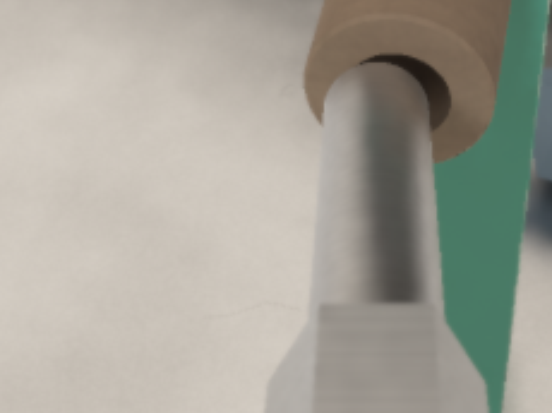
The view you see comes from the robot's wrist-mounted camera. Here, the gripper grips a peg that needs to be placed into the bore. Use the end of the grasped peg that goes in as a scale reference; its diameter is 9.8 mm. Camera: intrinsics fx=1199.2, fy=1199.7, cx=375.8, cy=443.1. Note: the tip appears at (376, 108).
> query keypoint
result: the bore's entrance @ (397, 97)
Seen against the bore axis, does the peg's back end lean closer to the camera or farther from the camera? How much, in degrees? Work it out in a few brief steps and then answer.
If it were straight, the peg would be seen about 43° from end-on
It's seen about 25° from end-on
Its back end leans 43 - 25 = 18° closer to the camera, so its tip points farther from the camera
So: Closer, 18°

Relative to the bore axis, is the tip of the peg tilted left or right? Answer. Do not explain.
Left

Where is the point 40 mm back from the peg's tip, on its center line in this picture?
(376, 365)

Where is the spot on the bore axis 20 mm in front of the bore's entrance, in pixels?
(362, 255)

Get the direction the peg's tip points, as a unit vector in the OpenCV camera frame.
[0.00, -0.65, 0.76]

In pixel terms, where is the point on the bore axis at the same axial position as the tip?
(394, 114)

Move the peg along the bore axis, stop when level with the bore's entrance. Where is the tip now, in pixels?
(380, 91)
